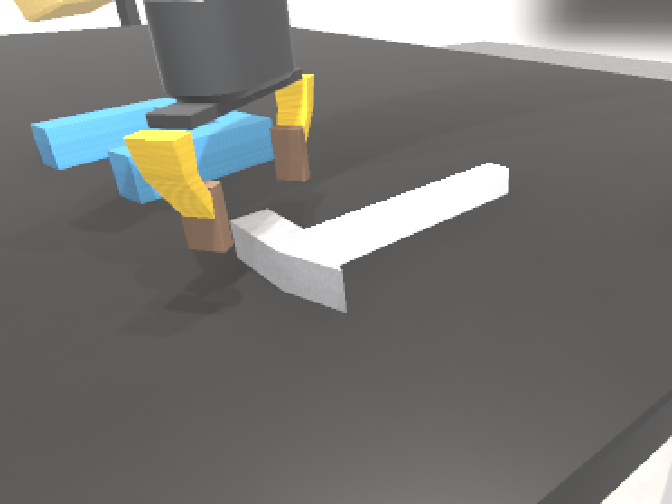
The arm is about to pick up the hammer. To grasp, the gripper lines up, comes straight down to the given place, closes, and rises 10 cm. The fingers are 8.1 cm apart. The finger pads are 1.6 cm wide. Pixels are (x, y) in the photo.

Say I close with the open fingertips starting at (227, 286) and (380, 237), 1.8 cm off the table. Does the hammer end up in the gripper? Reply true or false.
true
